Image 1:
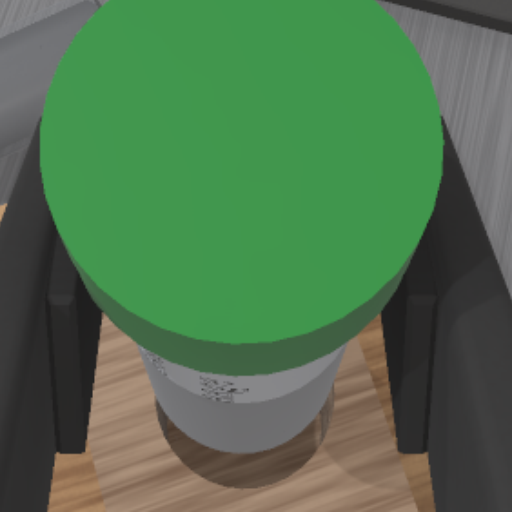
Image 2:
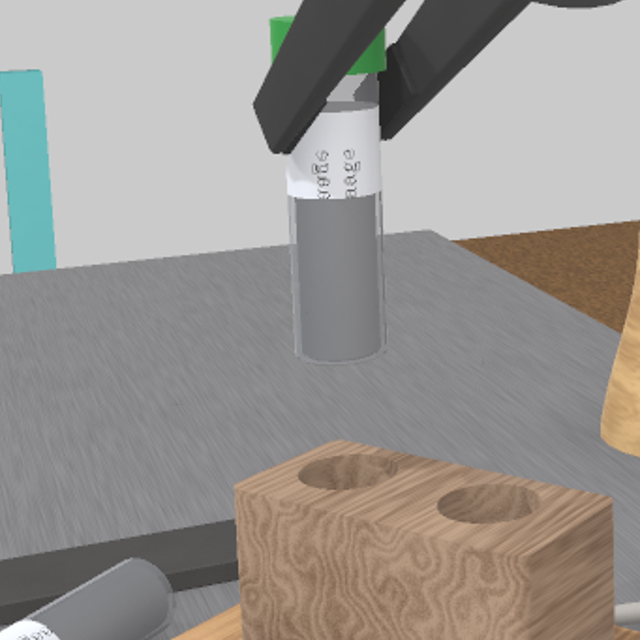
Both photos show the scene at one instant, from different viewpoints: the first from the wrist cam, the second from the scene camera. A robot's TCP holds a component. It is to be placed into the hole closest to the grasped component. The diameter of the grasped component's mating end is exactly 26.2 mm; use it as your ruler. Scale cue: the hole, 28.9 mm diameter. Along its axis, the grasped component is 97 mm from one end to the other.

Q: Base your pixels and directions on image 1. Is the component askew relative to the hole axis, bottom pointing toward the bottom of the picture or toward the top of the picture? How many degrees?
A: 0°
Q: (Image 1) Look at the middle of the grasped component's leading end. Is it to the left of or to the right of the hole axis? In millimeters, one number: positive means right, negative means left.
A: -0.5
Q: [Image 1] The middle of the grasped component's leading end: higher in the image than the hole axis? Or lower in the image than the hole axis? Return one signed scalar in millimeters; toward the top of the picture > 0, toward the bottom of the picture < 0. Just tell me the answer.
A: 0.0
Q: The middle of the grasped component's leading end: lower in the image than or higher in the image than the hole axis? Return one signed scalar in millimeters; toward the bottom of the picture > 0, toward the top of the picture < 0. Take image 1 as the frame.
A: 0.0
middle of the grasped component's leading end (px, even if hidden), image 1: (241, 352)
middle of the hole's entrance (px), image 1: (244, 391)
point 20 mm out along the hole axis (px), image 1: (244, 370)
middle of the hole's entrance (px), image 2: (348, 471)
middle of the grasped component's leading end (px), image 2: (341, 354)
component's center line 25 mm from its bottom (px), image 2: (338, 269)
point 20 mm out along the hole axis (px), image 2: (345, 405)
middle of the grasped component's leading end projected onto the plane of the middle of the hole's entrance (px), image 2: (346, 471)
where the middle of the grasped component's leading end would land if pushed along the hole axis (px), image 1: (241, 391)
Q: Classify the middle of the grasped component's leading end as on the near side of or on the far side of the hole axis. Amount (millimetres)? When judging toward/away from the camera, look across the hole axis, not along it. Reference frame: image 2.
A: 0.3 mm to the near side
